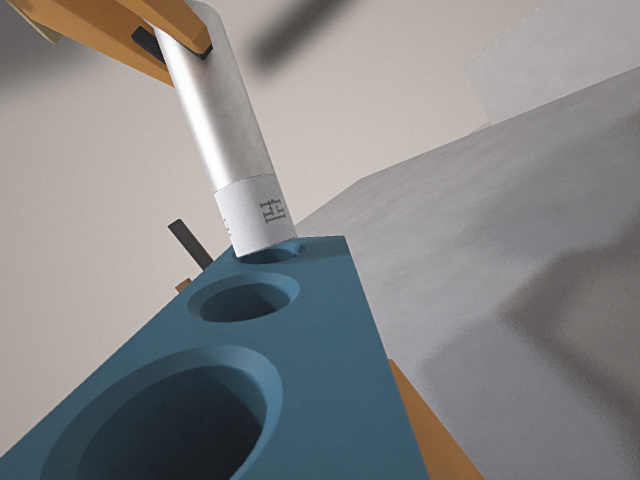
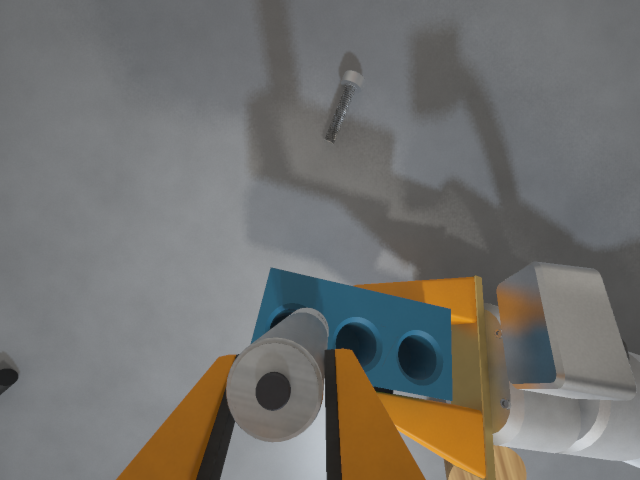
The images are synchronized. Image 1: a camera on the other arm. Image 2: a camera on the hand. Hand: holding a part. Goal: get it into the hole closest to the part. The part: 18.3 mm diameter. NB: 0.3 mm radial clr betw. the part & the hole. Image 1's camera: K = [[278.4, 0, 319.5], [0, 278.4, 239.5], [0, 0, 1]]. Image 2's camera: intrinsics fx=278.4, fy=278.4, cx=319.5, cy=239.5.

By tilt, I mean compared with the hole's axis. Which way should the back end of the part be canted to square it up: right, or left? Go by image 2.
It should be canted right.
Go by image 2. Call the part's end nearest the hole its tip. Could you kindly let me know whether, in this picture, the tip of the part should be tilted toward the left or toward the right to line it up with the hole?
The tip should be tilted toward the left.
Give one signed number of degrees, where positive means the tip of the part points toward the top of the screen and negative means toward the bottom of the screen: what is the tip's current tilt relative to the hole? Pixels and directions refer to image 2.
14
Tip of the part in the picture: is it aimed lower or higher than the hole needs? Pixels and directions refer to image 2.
higher
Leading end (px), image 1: (268, 247)
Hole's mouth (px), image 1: (269, 251)
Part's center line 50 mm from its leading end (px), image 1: (208, 79)
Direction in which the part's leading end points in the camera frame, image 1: [0.33, 0.94, 0.06]
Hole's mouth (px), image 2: (292, 330)
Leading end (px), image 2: (306, 330)
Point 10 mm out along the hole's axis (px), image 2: (295, 328)
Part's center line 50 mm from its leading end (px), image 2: (287, 365)
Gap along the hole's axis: 3 mm
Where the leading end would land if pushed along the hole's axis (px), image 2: (305, 330)
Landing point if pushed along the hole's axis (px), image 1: (269, 256)
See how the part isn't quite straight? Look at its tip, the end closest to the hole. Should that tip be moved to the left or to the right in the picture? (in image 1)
Left
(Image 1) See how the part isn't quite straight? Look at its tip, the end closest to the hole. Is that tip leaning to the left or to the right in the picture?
Right
